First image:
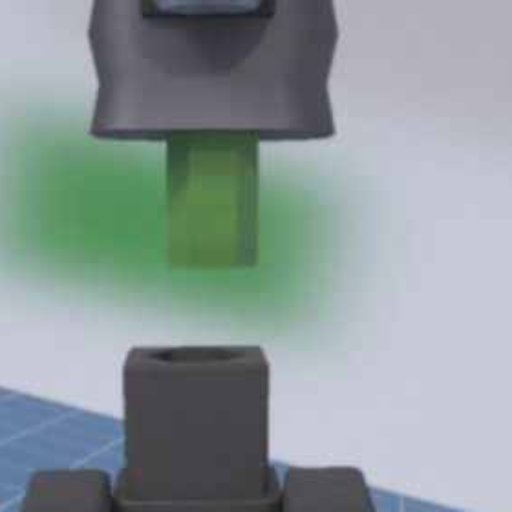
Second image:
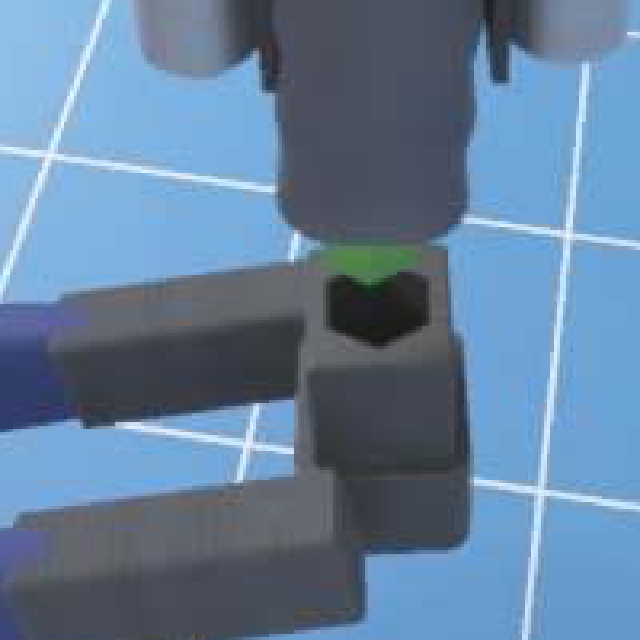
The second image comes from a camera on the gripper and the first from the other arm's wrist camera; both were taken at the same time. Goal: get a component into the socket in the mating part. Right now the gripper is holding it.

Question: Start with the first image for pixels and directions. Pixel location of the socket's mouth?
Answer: [195, 354]
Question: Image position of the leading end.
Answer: [212, 266]
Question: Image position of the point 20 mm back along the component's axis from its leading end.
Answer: [212, 39]
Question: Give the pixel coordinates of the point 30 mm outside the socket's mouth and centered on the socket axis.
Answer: [192, 19]
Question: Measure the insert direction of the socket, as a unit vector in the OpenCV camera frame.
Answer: [0.01, 0.95, 0.31]
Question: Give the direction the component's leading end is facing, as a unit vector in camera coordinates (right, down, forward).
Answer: [0.00, 0.97, 0.26]
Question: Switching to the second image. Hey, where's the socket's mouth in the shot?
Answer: [378, 301]
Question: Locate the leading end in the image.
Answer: [369, 246]
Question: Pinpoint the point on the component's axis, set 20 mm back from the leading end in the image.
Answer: [374, 55]
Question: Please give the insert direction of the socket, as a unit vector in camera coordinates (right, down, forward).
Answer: [0.00, 0.81, 0.59]
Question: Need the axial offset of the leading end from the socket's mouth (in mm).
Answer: 8 mm
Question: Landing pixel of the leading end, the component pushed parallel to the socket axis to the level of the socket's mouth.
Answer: [372, 316]
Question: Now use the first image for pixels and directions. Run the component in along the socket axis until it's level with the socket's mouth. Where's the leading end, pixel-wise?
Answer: [212, 355]
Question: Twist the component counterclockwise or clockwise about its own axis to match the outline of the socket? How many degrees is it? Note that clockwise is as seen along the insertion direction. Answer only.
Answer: 0°
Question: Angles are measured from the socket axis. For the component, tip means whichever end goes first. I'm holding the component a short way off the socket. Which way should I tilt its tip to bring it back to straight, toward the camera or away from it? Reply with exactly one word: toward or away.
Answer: away
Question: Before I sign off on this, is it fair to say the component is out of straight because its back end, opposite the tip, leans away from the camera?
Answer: Yes
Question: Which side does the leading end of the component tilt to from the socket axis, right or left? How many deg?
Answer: left, 1°
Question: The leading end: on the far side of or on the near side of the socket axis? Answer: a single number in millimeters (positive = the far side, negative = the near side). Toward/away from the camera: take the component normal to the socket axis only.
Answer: -1
